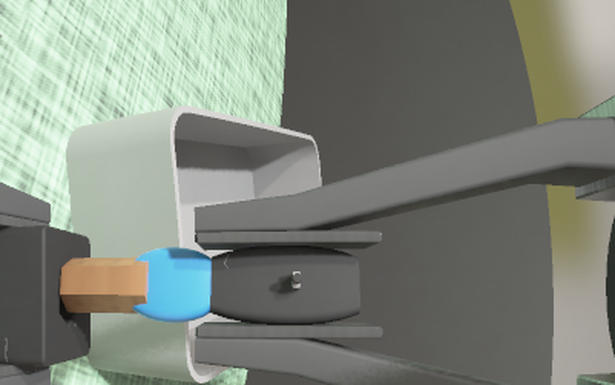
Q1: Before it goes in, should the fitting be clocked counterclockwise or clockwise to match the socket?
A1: counterclockwise

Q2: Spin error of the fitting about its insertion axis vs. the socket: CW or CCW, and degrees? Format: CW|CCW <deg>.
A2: CW 9.8

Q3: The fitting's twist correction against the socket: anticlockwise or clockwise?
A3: The twist correction is anticlockwise.

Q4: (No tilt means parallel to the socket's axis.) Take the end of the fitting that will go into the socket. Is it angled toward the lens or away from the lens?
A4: Toward the lens

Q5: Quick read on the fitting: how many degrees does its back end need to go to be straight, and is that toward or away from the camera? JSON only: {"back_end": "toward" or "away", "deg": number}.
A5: {"back_end": "toward", "deg": 2.1}

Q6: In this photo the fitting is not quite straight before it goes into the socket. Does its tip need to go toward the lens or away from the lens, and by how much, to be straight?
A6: Away from the lens, 2.1°

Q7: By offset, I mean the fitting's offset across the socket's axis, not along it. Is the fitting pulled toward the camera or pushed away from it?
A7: pulled

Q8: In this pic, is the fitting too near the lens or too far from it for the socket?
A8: Too near

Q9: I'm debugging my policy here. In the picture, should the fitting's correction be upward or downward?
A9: Downward

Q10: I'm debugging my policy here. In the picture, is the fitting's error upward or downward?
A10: Upward
